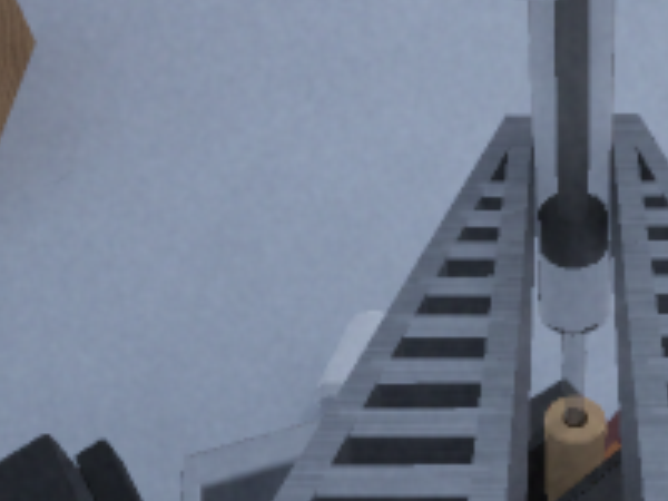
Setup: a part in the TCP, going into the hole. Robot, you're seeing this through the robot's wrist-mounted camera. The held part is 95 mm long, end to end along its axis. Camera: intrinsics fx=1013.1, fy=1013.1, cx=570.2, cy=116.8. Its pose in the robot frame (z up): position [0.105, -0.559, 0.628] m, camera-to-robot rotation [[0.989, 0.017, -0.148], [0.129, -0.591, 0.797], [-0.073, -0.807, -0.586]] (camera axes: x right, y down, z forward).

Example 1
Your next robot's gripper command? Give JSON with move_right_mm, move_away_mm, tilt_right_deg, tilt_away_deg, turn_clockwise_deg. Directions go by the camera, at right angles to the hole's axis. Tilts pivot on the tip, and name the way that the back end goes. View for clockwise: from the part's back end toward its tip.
{"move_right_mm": 0.1, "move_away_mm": 0.0, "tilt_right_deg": 0, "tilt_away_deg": 0, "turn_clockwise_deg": 0}
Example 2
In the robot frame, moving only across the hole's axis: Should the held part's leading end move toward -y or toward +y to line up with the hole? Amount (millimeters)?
0.0 mm
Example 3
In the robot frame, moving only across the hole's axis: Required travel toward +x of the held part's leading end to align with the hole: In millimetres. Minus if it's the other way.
0.1
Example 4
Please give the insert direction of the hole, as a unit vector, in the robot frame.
[-0.06, -0.06, -1.00]
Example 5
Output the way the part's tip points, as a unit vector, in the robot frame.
[-0.06, -0.06, -1.00]
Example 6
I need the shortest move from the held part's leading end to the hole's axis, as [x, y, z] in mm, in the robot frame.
[0.1, 0.0, 0.0]
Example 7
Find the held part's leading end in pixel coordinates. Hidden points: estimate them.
(574, 416)
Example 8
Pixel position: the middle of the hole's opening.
(575, 417)
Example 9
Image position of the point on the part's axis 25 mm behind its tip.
(573, 300)
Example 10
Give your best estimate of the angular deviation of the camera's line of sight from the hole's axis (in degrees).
40.6
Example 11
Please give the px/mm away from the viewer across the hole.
5.0
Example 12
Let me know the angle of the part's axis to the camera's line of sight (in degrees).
40.6
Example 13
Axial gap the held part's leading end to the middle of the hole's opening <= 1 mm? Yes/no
yes
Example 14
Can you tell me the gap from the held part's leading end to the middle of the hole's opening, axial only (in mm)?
0.2
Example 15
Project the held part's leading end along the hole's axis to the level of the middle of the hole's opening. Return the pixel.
(574, 417)
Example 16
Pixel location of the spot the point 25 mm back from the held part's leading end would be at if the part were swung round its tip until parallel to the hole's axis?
(573, 300)
